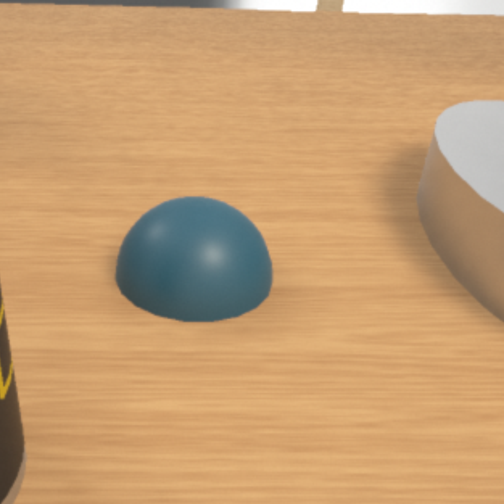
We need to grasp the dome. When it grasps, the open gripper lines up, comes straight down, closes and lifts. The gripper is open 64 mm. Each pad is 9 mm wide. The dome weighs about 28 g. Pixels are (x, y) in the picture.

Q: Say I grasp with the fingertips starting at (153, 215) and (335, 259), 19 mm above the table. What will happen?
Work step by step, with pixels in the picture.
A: Way in: a finger hits the dome at (152, 208).
Answer: A finger hits the dome on the way in.
